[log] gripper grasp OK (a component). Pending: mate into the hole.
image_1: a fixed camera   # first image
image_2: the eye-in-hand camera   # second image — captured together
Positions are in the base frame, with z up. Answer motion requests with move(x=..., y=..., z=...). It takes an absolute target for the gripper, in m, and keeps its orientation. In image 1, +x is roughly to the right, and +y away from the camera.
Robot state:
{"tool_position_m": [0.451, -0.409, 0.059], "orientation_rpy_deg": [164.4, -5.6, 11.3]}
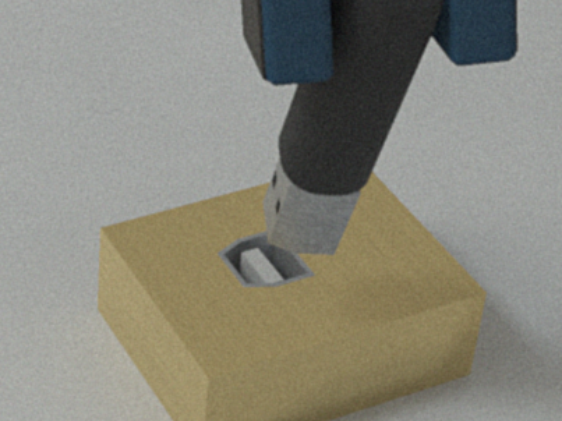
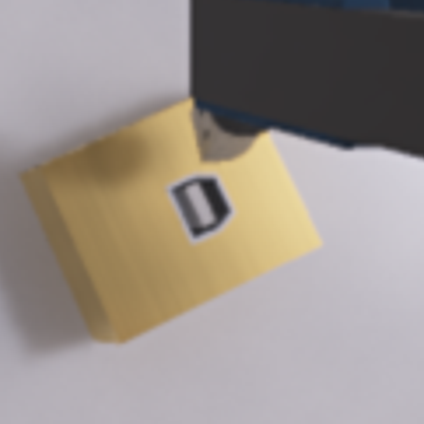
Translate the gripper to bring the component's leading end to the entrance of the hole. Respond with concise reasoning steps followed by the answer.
Now at [0.451, -0.409, 0.059]
Move by [-0.003, 0.009, -0.013]
x: 0.451 - 0.003 = 0.448
y: -0.409 + 0.009 = -0.400
z: 0.059 - 0.013 = 0.046
Answer: move(x=0.448, y=-0.400, z=0.046)
